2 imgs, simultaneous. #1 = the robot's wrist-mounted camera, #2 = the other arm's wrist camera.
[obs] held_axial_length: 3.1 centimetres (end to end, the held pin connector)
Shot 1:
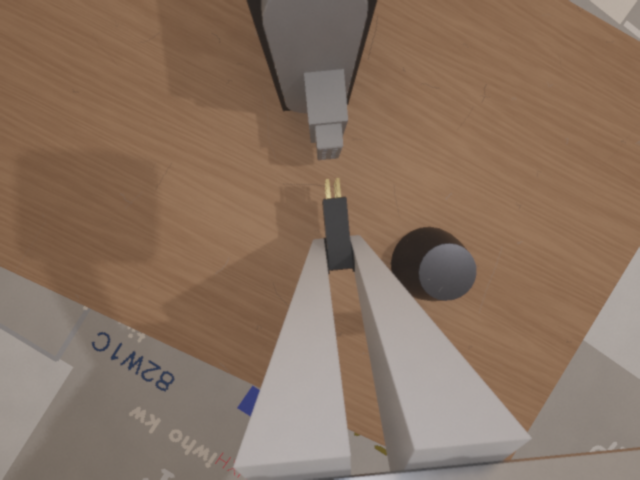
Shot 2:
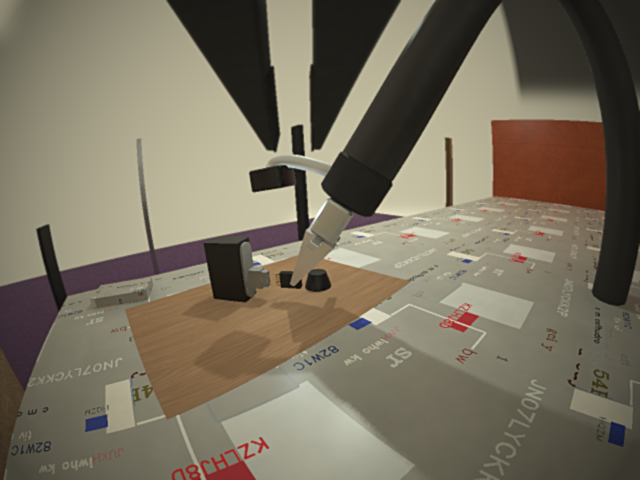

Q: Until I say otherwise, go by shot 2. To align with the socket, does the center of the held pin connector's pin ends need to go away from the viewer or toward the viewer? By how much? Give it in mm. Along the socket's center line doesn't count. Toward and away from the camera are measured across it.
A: 0.0 mm
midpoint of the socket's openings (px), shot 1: [329, 154]
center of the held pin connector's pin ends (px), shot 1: [331, 181]
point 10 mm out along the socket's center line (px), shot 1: [331, 182]
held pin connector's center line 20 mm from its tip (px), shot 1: [336, 235]
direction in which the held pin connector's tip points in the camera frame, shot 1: [-0.10, -0.99, -0.09]
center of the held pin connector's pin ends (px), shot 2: [275, 279]
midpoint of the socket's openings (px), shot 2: [268, 278]
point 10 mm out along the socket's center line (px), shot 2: [276, 278]
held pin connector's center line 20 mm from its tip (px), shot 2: [291, 279]
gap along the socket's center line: 9.6 mm
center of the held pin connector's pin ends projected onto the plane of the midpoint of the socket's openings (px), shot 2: [268, 278]
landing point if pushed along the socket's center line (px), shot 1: [329, 154]
